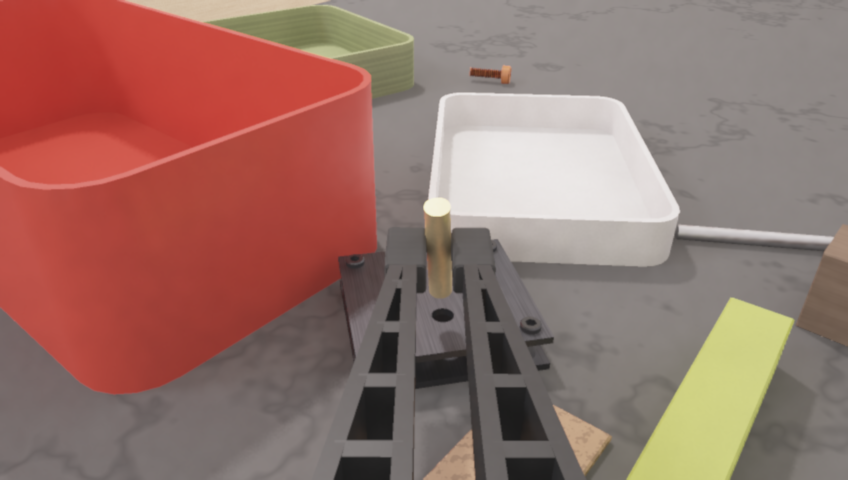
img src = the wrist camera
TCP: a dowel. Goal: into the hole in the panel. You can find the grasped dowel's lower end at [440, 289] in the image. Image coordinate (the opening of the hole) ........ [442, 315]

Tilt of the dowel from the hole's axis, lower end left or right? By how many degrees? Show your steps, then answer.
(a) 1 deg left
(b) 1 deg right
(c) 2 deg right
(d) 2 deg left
Lower end at [440, 289]
30 mm back along its center line: [437, 218]
If it were straight, that would be at [442, 201]
The difference has a component of 4.3 px left
At about 3.7 px/mm, that's 4.3 / 3.7 = 1.2 mm
Its top leans asin(1.2 / 30) = 2° that way, so its lower end points right
=> c

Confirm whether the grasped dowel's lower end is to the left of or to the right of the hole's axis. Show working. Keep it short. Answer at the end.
Lower end at [440, 289], hole at [442, 315]
Gap along the axis ≈ 11.9 mm
Pushed straight in, it lands at [439, 320]
Its miss has a component of 2.7 px left
Scale that way ≈ 3.22 px/mm
Offset = 2.7 / 3.22 = 0.8 mm
=> left

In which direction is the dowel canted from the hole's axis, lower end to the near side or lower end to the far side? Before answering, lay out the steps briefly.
If it were straight, the dowel would be seen about 54° from end-on
It's seen about 39° from end-on
Its top leans 54 - 39 = 15° to the near side, so its lower end points to the far side
=> far side

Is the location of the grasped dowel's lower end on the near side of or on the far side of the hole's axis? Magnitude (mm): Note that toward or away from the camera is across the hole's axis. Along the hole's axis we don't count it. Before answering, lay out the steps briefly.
Lower end at [440, 289], hole at [442, 315]
Gap along the axis ≈ 11.9 mm
Pushed straight in, it lands at [439, 320]
Its miss has a component of 5.4 px to the near side
Scale that way ≈ 2.04 px/mm
Offset = 5.4 / 2.04 = 2.6 mm
=> near side, 2.6 mm
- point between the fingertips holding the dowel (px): [438, 240]
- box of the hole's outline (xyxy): [431, 308, 454, 322]
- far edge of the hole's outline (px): [442, 308]
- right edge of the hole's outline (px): [454, 315]
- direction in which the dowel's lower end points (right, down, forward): [0.04, 0.68, 0.73]
